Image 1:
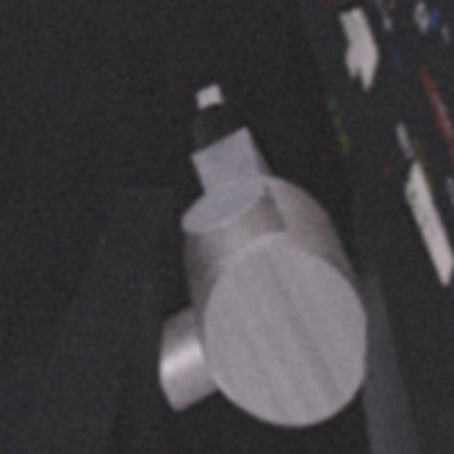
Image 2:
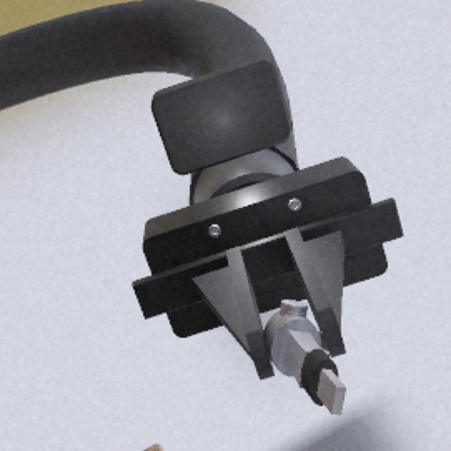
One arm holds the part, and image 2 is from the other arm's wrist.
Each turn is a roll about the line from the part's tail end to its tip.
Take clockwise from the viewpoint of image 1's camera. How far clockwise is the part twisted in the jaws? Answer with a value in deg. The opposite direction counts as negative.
-27
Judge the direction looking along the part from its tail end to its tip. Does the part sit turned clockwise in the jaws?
no
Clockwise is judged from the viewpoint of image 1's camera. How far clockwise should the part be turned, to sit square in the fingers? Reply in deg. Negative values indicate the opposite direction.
27
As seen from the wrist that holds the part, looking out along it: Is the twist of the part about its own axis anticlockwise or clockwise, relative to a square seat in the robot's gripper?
anticlockwise
